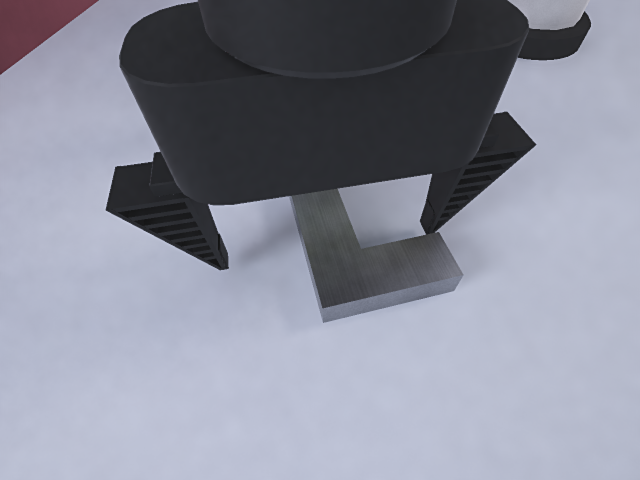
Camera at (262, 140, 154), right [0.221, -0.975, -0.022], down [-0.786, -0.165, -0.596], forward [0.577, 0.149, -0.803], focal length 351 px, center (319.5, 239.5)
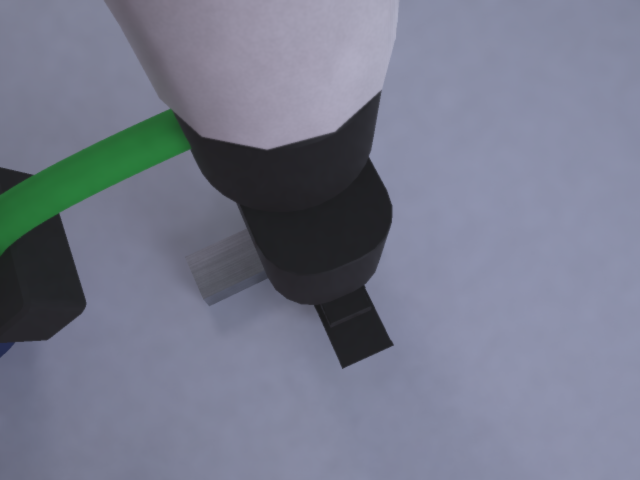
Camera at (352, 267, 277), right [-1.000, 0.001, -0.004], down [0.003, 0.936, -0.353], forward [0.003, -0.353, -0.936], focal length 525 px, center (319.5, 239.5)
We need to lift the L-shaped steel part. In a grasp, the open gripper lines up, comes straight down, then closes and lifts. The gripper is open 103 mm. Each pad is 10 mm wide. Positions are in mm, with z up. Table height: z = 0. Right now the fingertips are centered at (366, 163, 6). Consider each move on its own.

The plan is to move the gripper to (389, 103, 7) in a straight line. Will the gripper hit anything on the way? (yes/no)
yes

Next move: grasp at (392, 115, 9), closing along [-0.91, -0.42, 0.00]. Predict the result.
It slips out as the fingers close.

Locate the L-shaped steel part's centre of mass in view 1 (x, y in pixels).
(346, 239)

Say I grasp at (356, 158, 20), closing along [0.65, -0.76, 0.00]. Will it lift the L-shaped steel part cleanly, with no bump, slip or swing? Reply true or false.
false

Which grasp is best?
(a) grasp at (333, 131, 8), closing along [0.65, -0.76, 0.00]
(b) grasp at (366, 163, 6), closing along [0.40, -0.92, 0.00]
(b)

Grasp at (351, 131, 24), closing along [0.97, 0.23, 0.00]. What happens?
The fingers miss it, and close on air.

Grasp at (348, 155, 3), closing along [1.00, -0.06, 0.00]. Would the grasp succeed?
Yes

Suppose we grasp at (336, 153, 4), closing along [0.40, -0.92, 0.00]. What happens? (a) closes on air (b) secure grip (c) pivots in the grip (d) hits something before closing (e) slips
d

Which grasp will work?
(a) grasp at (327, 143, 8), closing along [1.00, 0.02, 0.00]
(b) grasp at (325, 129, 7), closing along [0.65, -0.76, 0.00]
(a)

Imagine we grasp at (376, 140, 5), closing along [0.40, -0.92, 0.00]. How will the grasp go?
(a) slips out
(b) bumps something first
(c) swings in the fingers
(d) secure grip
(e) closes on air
d
